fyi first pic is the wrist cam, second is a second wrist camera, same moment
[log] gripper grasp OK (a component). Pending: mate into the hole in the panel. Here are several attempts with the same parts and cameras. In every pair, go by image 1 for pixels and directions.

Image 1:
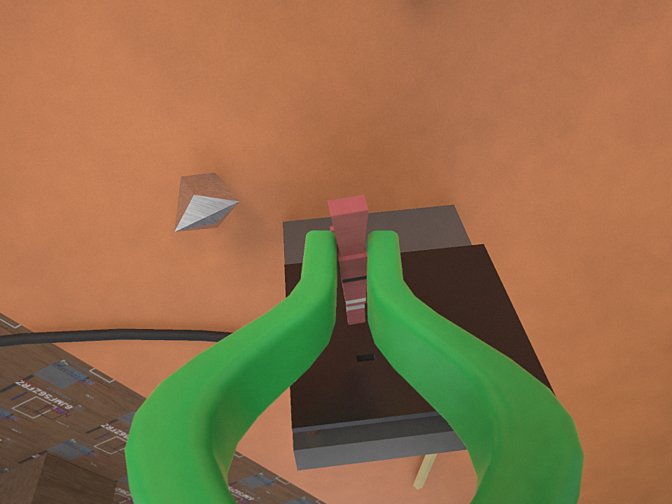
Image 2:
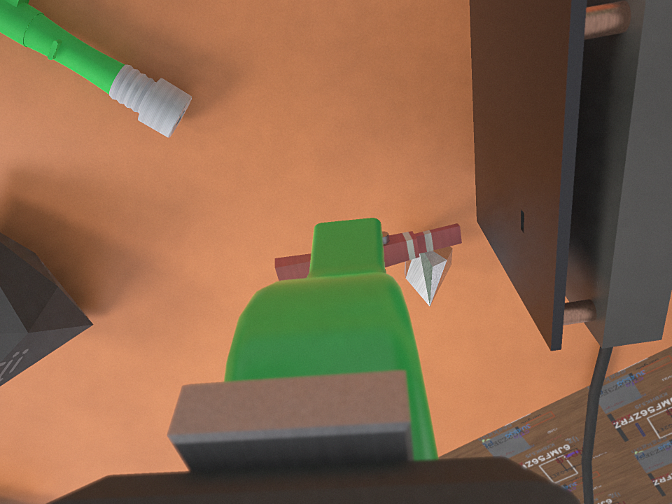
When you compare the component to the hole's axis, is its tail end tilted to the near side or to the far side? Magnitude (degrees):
Near side, 5°
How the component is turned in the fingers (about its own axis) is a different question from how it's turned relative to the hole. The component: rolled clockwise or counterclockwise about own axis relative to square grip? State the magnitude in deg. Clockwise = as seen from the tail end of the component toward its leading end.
Counterclockwise, 11°
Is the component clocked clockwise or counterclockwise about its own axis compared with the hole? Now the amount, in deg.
Counterclockwise, 3°
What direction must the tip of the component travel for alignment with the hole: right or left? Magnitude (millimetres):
Right, 2.6 mm

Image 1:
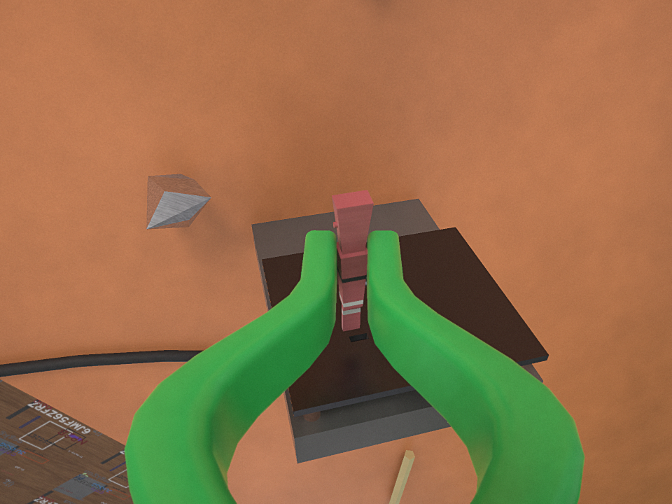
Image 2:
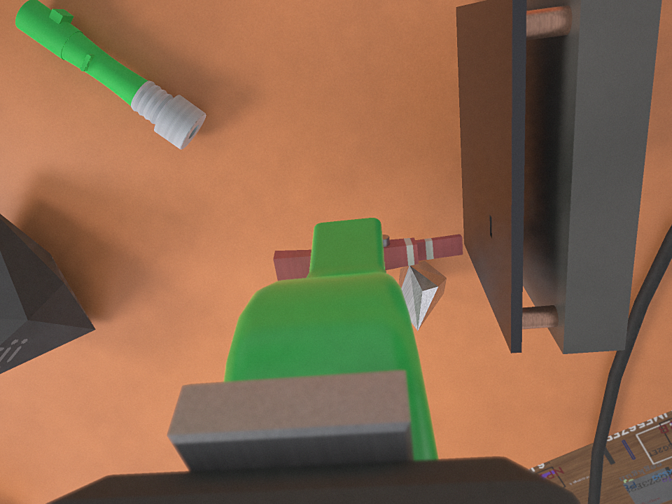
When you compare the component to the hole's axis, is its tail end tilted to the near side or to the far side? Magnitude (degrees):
Near side, 5°
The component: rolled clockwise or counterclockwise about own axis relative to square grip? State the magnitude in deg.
Counterclockwise, 15°
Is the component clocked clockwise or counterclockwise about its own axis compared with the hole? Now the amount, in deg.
Clockwise, 1°
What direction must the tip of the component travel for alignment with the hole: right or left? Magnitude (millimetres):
Right, 2.4 mm

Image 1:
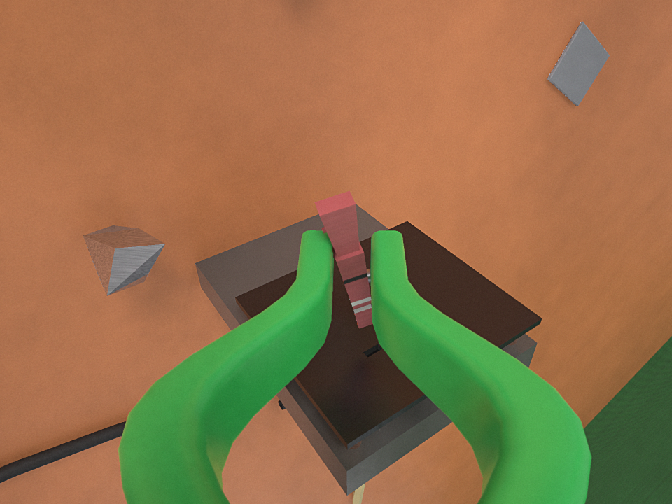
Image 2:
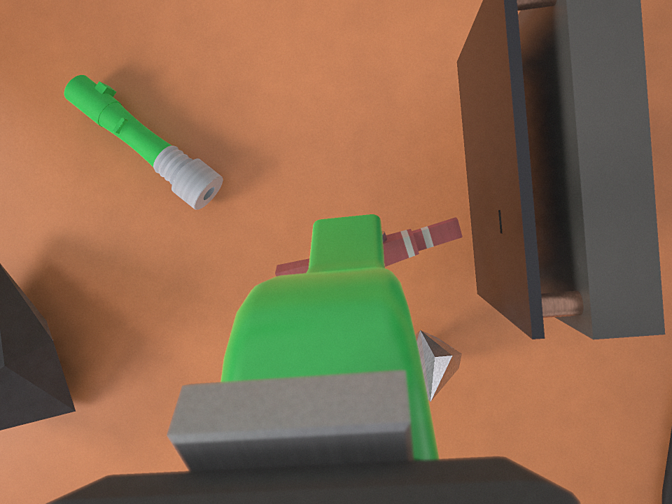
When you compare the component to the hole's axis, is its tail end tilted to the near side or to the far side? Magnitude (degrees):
Near side, 8°
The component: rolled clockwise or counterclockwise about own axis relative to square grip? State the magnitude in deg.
Counterclockwise, 16°
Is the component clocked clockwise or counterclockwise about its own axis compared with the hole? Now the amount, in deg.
Clockwise, 20°
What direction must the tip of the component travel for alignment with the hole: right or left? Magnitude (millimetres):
Right, 2.1 mm
